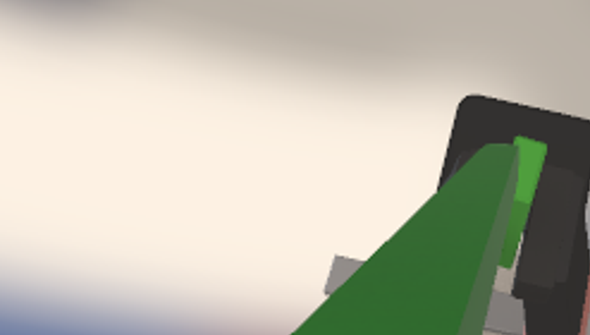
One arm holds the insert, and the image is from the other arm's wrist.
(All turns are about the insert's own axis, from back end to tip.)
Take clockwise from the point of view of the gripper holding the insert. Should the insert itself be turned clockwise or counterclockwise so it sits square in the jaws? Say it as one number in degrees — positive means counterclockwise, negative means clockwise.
-4
